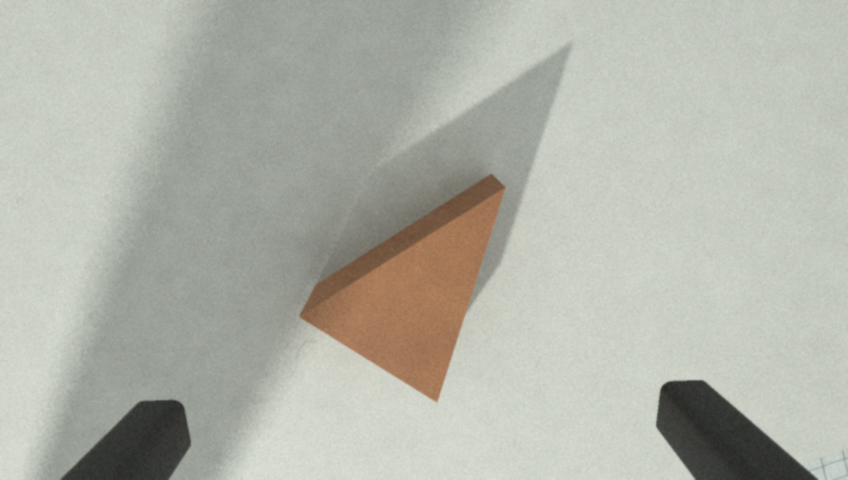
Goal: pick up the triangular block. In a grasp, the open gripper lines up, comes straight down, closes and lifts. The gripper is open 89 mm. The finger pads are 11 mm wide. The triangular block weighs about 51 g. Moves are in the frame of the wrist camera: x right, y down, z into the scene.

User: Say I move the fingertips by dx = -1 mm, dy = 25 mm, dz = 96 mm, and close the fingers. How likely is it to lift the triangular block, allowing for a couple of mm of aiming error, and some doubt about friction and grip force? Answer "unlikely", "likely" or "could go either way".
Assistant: unlikely

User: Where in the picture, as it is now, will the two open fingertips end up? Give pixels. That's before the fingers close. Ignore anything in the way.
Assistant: (306, 393) and (536, 385)

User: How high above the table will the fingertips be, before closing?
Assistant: 8 mm

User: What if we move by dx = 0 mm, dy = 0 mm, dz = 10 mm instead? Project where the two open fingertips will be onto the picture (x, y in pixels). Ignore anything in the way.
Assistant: (211, 407) and (634, 391)

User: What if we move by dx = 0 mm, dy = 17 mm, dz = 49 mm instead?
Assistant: (270, 417) and (576, 405)
